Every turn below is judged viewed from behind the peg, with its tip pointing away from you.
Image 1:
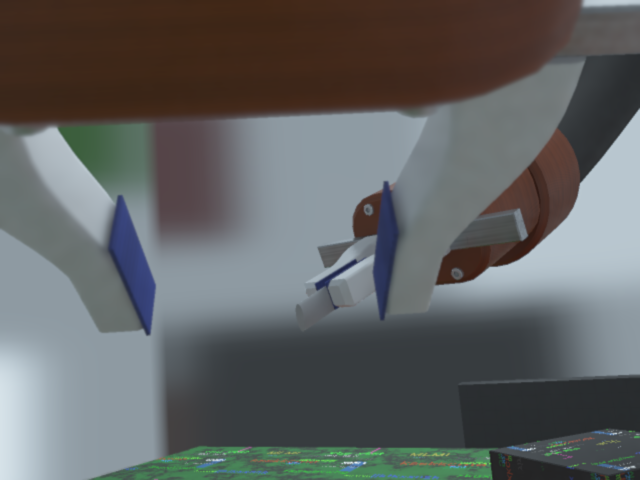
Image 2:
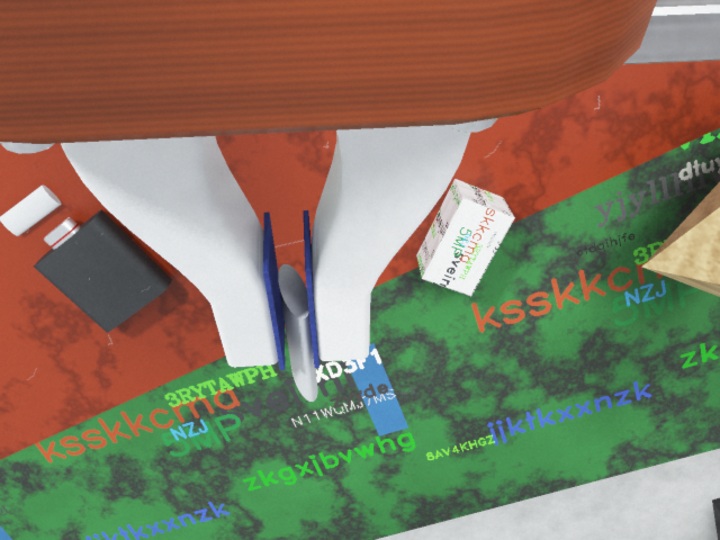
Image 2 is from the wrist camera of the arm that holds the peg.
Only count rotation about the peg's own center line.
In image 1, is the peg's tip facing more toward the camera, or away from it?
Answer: toward
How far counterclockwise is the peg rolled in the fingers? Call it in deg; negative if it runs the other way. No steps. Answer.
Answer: 15
